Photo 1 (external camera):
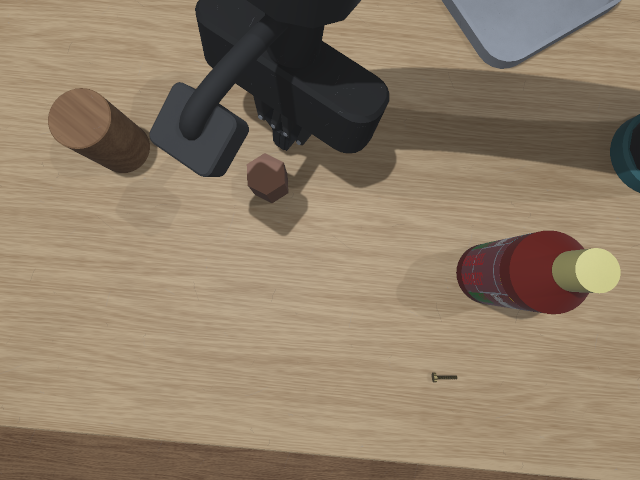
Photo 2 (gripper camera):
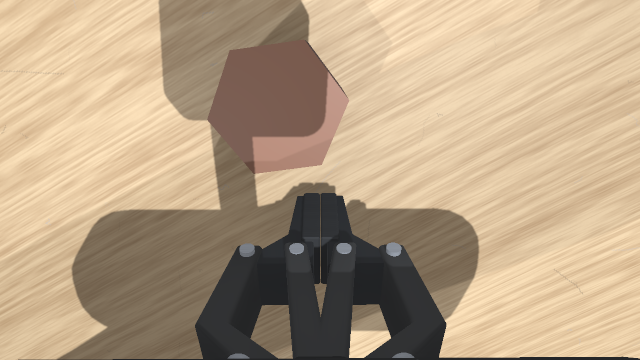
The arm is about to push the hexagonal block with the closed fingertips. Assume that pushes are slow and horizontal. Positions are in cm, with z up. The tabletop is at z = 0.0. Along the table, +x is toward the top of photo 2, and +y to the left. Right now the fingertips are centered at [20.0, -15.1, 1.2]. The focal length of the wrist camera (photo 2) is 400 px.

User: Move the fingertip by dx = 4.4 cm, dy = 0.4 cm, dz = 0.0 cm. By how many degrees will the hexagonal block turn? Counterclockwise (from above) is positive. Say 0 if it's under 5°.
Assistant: 23
